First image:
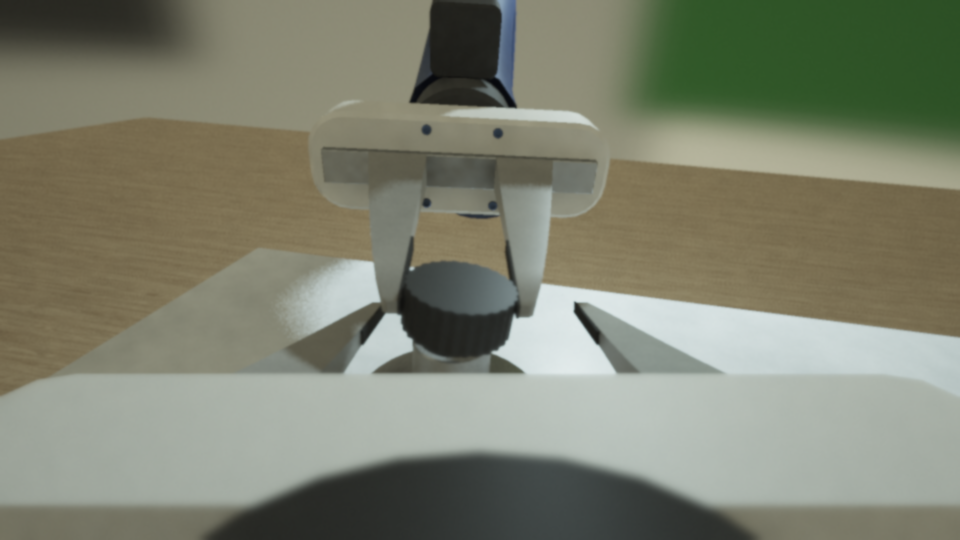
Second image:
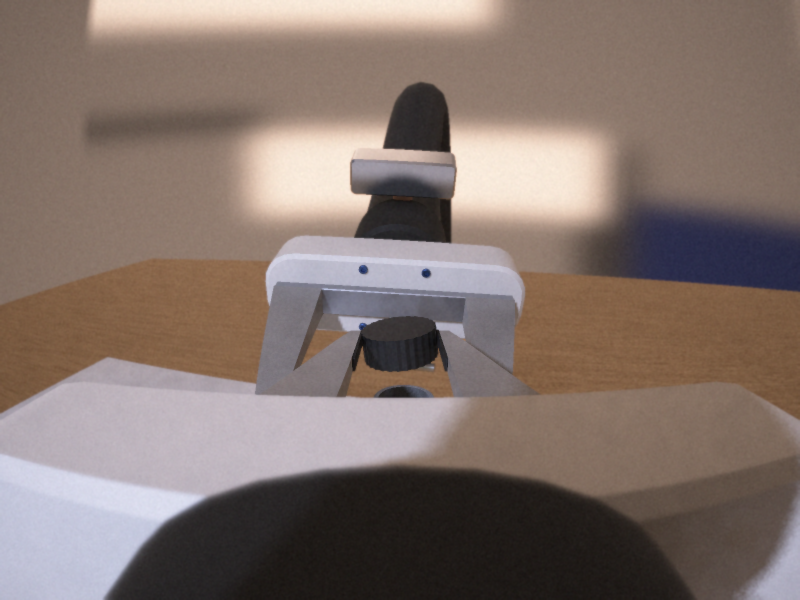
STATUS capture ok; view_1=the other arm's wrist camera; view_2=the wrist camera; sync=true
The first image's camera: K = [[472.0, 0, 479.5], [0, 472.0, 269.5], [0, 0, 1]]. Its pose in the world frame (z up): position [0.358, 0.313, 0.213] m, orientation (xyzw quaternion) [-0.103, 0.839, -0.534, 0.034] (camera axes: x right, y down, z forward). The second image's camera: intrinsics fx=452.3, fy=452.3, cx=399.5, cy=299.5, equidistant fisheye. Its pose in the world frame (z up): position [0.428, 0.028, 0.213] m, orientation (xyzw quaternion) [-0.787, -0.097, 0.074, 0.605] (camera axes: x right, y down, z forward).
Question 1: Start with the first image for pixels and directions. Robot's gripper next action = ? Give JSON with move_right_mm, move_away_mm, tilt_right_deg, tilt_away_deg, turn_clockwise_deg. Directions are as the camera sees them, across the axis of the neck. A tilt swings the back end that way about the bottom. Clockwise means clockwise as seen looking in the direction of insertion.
{"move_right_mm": -1.0, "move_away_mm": 12.7, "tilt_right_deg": -6, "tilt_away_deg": 0, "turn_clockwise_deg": 0}
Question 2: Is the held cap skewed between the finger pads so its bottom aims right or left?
Left
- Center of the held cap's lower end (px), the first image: (455, 324)
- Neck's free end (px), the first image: (452, 338)
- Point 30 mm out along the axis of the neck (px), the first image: (454, 252)
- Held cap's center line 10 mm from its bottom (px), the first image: (460, 294)
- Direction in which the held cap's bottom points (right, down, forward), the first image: [-0.16, 0.90, 0.42]
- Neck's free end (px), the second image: (403, 397)
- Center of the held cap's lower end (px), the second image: (401, 356)
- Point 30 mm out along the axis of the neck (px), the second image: (404, 328)
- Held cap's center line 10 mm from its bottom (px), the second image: (399, 334)
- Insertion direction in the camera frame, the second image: [0.00, 0.97, 0.26]
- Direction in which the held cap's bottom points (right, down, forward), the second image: [0.10, 0.96, 0.26]
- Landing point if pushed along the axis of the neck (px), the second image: (401, 384)
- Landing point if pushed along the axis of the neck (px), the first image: (454, 362)
